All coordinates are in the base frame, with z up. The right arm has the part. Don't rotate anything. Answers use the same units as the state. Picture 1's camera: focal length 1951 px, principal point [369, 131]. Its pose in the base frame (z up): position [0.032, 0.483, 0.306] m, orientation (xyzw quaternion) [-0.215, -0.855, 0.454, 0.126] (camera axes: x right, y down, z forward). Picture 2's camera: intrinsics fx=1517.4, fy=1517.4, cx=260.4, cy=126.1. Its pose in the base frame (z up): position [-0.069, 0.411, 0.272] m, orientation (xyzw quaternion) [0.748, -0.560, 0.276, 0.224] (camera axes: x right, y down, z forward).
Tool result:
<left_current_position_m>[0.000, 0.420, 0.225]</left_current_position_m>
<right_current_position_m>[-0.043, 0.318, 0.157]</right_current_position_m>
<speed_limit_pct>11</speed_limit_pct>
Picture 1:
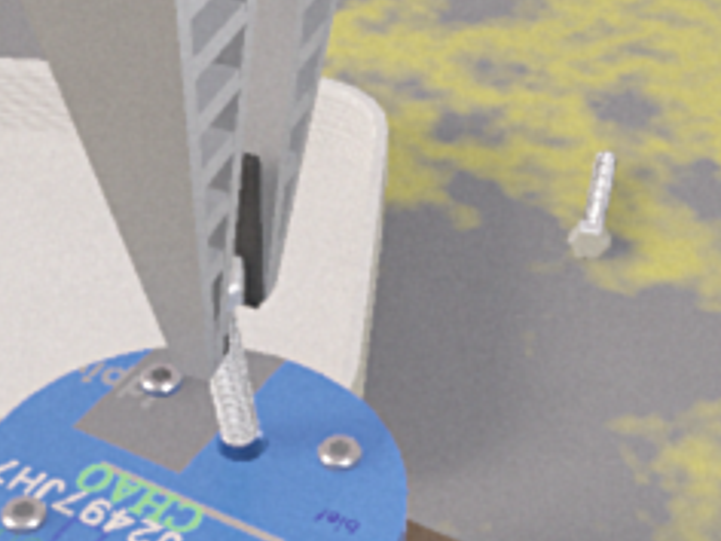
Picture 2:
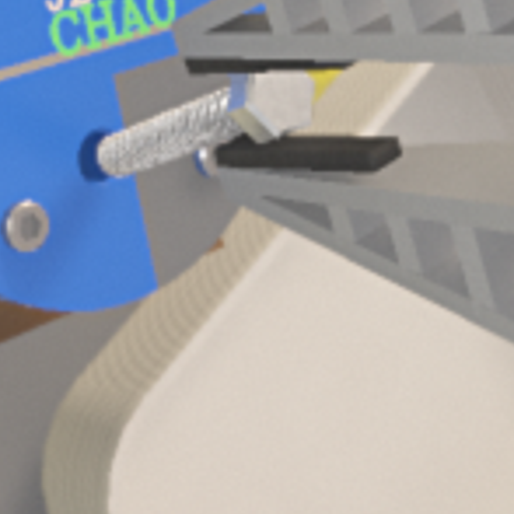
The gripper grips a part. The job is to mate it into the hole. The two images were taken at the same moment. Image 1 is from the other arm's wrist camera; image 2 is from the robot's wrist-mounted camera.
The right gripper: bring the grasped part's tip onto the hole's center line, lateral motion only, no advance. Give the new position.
[-0.043, 0.318, 0.157]
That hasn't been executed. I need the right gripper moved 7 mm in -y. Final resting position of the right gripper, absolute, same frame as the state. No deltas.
[-0.043, 0.311, 0.157]
